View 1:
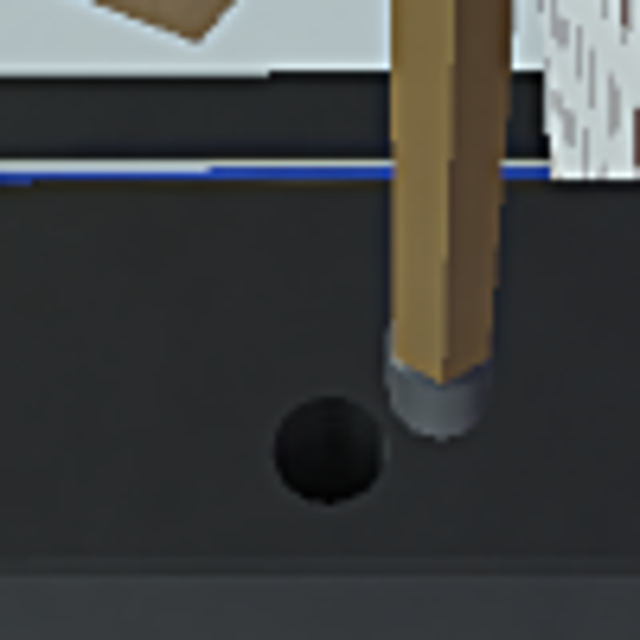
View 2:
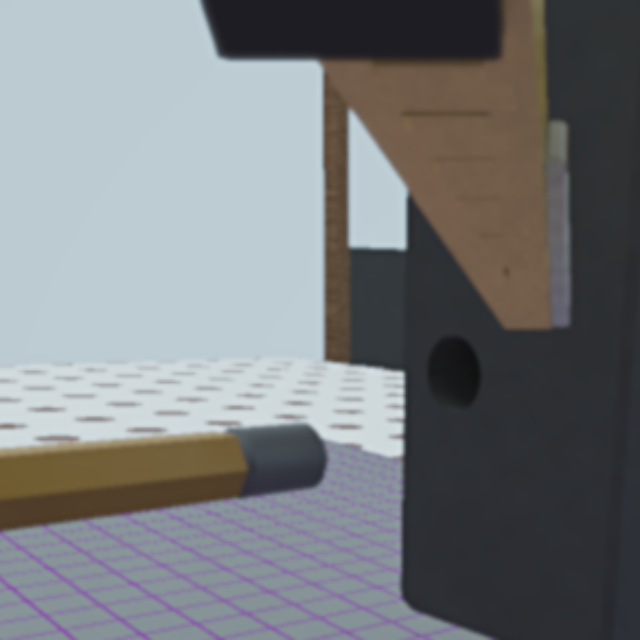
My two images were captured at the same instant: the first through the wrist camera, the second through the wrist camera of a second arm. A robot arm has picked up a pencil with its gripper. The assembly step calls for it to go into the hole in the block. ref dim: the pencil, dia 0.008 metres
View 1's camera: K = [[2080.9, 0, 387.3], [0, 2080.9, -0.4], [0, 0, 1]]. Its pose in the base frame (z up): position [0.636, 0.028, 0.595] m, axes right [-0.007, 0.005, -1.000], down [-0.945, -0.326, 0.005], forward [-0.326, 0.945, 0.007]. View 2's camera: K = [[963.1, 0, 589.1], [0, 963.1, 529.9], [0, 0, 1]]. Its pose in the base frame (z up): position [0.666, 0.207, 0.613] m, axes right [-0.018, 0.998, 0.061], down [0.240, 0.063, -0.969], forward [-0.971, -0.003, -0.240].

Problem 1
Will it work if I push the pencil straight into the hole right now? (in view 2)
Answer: Not yet. Shift the pencil 8.7 mm up in the image and 4.8 mm closer to the camera. Then guide it straight in.
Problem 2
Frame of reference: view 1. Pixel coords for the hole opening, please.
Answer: [329, 449]
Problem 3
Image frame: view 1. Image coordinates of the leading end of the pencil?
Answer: [439, 394]
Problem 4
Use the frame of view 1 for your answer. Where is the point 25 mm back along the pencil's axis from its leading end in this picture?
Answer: [444, 248]
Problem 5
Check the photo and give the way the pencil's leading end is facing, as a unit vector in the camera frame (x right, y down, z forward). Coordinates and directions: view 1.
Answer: [0.01, 0.56, 0.83]
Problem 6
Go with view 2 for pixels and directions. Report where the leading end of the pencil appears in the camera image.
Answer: [312, 455]
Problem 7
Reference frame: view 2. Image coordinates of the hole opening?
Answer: [453, 373]
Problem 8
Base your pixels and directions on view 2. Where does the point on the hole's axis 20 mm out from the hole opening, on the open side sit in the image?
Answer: [326, 378]
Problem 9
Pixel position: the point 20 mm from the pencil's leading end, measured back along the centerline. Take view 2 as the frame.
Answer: [149, 472]
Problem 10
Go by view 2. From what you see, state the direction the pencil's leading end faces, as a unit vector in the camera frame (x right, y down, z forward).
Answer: [0.62, -0.15, 0.77]
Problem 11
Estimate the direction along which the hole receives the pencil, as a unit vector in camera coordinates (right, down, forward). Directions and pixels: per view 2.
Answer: [0.62, -0.15, 0.77]
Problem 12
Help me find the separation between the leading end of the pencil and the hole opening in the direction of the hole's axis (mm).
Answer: 19.6
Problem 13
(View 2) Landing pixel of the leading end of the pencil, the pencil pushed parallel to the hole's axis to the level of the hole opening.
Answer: [434, 441]
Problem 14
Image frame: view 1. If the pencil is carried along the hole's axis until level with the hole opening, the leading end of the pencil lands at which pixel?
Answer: [437, 484]
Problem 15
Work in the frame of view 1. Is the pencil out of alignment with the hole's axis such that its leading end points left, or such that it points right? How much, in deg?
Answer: 0°
